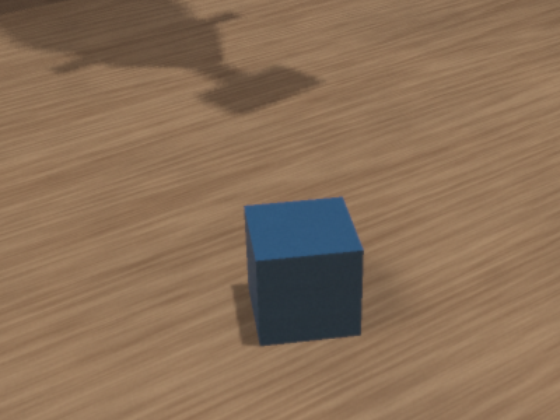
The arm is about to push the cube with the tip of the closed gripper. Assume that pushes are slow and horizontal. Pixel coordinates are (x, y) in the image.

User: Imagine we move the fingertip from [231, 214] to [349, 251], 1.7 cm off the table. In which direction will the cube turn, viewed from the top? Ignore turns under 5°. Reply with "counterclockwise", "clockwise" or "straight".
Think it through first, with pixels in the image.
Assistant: In the image, it goes mostly right.
The center of mass is at [302, 270]. Projected to the push's height, it's at [302, 264].
The push's line passes above the center of mass.
Pushing right, above the center of mass, turns it clockwise.
Answer: clockwise
